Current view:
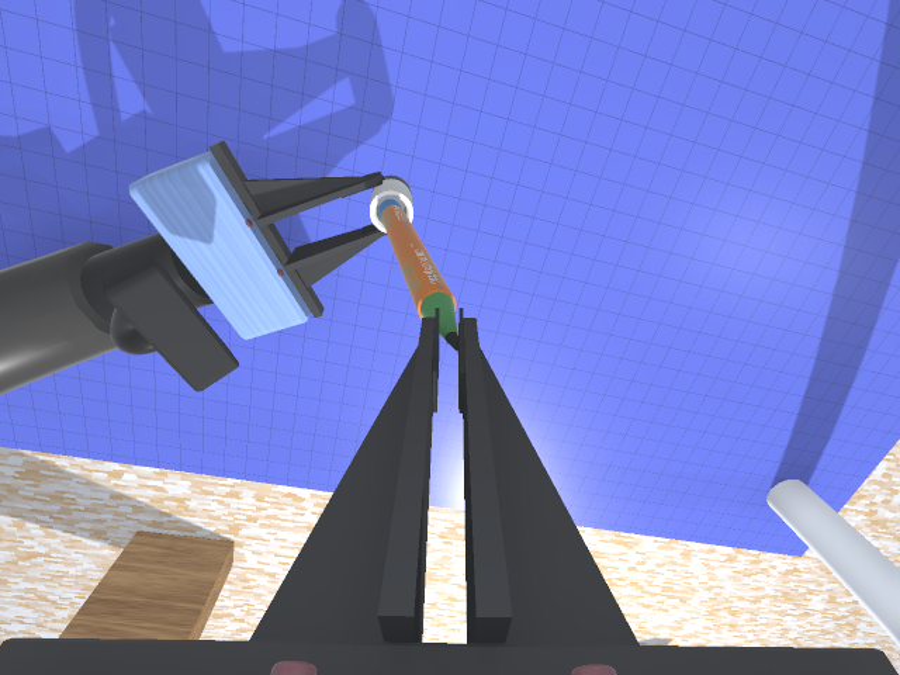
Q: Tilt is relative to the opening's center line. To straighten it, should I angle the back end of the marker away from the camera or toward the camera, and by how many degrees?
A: Away from the camera, 5 degrees
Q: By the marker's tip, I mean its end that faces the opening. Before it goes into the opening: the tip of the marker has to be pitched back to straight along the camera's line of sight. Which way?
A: Toward the lens
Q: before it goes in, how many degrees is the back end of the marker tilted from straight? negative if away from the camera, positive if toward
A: +5°
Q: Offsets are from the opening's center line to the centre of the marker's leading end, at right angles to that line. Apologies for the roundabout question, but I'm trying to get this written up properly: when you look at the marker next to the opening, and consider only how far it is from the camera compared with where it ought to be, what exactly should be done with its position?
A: Move it farther from the camera
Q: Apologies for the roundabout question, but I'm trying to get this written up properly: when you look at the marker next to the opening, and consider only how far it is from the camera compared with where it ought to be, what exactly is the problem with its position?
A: It's too close to the camera
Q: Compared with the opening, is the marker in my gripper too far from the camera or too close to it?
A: It's too close to the camera.
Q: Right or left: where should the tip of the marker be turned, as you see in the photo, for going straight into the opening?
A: right
